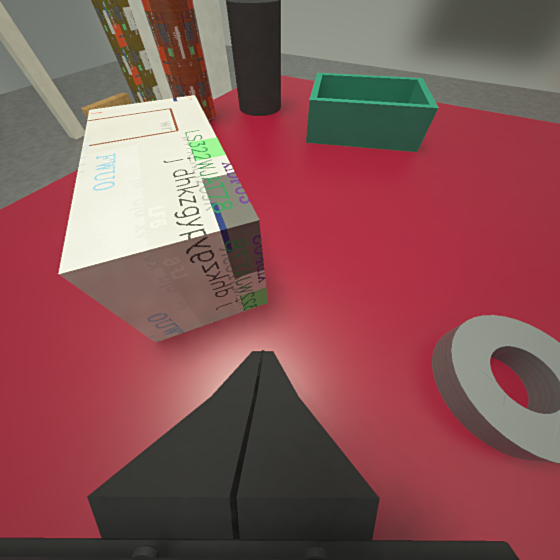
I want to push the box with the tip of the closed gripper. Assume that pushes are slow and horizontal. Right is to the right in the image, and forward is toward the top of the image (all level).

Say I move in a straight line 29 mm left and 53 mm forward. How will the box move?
It slides along with almost no turn.
